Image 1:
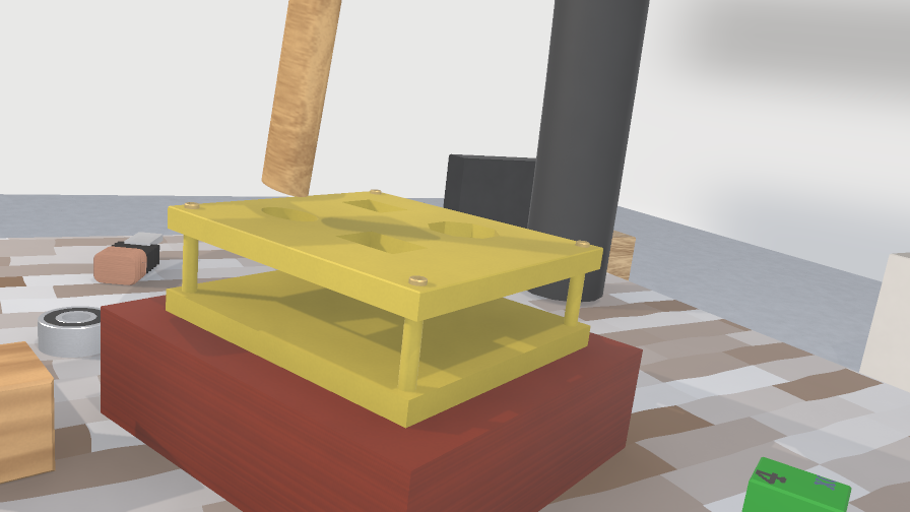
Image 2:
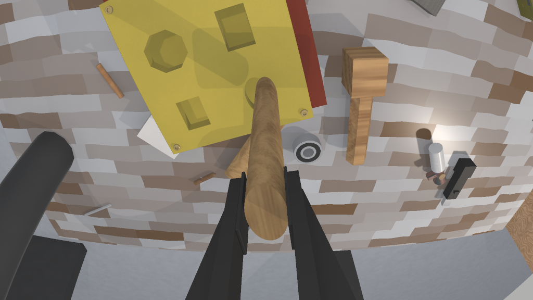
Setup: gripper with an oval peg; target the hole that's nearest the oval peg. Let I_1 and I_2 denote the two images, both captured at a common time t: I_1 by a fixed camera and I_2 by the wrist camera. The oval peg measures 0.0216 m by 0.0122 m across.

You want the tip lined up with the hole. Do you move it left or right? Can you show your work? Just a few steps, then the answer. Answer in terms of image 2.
Tip at [266, 94], hole at [257, 95]
Gap along the axis ≈ 10.5 mm
Pushed straight in, it lands at [265, 87]
Its miss has a component of 8.7 px right
Scale that way ≈ 1.66 px/mm
Offset = 8.7 / 1.66 = 5.2 mm
=> Left

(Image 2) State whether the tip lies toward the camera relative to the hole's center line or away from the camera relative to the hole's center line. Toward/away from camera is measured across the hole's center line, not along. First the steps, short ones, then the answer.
Image 2: tip at [266, 94], hole at [257, 95]
Image 1: tip at [284, 187], hole at [289, 214]
Let g be the gap along the axis, d the offset away from image 2's camera, and s the offset to the right in image 2
s ≈ 5.2 mm
In image 2 it looks 0.1 mm out along the axis: 0.45 g + 0.89 d - 0.03 s = 0.1
In image 1 it looks 8.9 mm out along the axis: 0.98 g + 0.17 d - 0.1 s = 8.9
Solving: g = 10.5 mm, d = -5.0 mm
=> Toward

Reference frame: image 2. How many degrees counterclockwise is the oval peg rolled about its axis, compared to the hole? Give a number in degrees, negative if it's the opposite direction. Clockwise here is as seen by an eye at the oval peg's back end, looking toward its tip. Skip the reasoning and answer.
-7

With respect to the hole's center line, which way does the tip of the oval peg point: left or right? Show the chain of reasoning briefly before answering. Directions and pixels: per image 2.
Tip at [266, 94]
50 mm back along its center line: [266, 135]
If it were straight, that would be at [272, 147]
The difference has a component of 5.3 px left
At about 2.37 px/mm, that's 5.3 / 2.37 = 2.2 mm
Its back end leans asin(2.2 / 50) = 3° that way, so its tip points right
=> Right

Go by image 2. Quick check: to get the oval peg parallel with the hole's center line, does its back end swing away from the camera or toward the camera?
Away

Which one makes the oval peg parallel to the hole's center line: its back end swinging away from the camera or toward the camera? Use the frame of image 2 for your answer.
Away
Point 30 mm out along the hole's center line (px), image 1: [294, 127]
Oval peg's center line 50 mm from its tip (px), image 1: [309, 34]
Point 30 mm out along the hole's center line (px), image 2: [259, 120]
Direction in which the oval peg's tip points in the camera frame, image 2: [0.00, -0.51, 0.86]
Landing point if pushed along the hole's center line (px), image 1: [282, 217]

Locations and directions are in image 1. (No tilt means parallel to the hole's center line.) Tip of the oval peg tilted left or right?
Left
